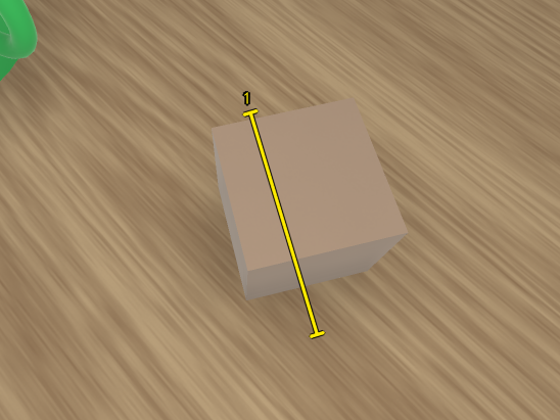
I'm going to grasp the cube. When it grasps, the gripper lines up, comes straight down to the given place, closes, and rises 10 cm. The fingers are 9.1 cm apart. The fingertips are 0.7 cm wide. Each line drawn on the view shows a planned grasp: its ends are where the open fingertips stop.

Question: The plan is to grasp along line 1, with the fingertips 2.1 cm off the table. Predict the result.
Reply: It's held firmly, and lifts cleanly.
